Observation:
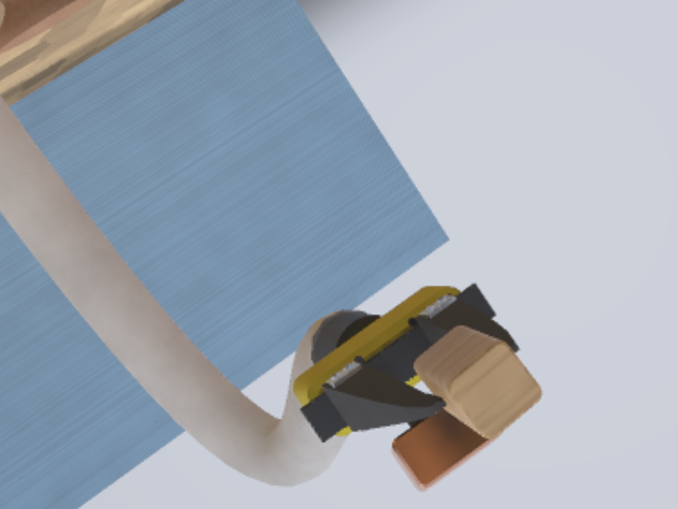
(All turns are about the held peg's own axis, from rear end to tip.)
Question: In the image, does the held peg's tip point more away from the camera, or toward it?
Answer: toward
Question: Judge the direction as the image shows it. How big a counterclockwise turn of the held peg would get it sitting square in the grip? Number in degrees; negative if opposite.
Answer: -4
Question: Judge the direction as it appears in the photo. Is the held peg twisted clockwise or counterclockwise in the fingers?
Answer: counterclockwise
